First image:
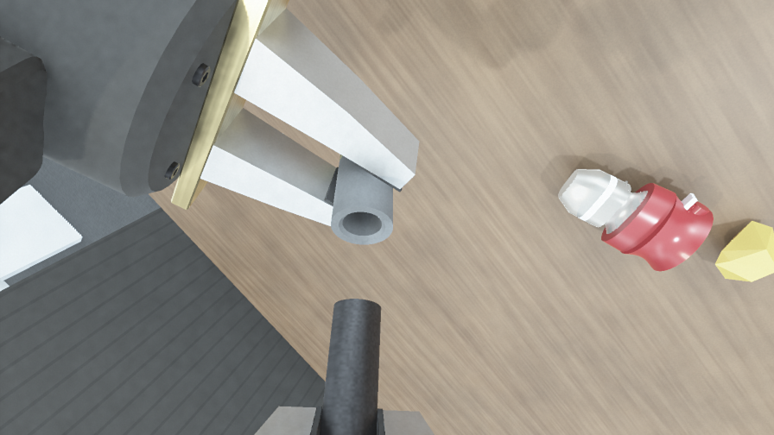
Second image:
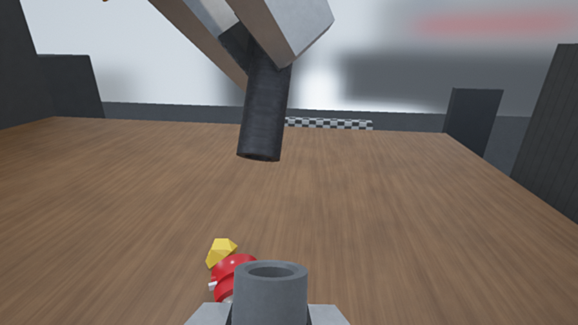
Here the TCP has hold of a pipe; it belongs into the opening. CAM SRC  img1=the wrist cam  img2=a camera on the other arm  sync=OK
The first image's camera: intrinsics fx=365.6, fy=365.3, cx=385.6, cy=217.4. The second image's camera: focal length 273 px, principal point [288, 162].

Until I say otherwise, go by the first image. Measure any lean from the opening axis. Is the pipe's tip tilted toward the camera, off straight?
Yes.
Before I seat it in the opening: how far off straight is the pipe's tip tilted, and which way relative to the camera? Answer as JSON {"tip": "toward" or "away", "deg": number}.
{"tip": "toward", "deg": 6}
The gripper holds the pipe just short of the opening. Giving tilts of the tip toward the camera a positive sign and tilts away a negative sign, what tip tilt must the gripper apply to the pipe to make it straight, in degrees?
-6°
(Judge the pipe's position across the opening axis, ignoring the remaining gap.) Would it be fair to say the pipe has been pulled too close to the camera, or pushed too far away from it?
pulled
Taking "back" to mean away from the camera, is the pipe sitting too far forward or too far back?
too far forward
